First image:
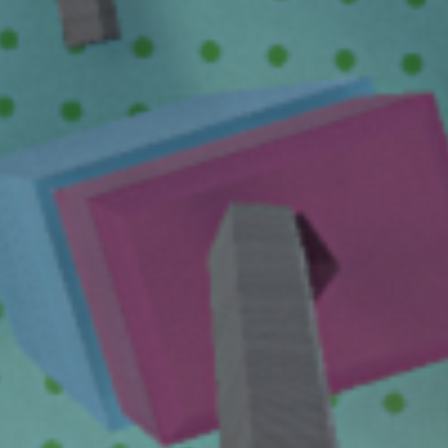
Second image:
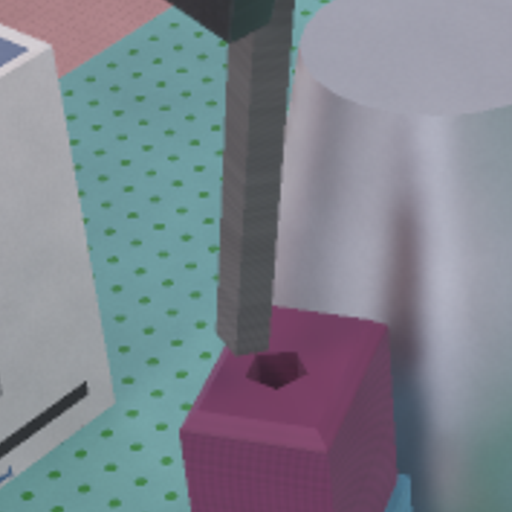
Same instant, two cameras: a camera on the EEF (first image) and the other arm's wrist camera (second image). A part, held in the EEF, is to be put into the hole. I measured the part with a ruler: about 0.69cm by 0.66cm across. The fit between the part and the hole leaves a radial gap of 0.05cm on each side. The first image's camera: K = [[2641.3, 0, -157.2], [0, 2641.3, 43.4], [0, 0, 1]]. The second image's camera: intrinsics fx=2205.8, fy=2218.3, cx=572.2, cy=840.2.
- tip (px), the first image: [257, 242]
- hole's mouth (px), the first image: [284, 266]
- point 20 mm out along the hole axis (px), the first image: [339, 280]
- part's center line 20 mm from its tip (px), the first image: [268, 333]
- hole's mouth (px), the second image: [276, 369]
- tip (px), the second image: [245, 337]
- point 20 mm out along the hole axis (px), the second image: [261, 232]
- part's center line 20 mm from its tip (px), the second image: [251, 225]
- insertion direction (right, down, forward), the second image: [-0.01, 0.66, 0.75]
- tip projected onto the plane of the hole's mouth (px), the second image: [249, 376]
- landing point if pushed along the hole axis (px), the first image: [243, 239]
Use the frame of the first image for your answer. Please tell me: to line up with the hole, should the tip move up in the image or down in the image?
down
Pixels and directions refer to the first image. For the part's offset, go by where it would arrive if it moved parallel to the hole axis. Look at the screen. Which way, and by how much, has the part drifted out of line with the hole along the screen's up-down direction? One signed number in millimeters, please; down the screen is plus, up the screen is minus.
-2 mm
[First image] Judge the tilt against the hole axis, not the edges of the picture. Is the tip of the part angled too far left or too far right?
Too far right
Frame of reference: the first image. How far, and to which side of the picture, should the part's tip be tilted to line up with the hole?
8° to the left
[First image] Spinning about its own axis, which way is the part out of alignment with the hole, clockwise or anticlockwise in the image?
It's out clockwise.
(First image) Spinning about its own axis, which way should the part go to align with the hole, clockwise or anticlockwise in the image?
It should go anticlockwise.
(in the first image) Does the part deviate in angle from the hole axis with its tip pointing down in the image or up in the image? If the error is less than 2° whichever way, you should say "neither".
up
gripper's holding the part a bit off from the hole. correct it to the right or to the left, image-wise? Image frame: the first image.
to the right
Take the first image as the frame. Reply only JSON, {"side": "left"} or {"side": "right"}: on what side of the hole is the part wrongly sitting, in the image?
{"side": "left"}
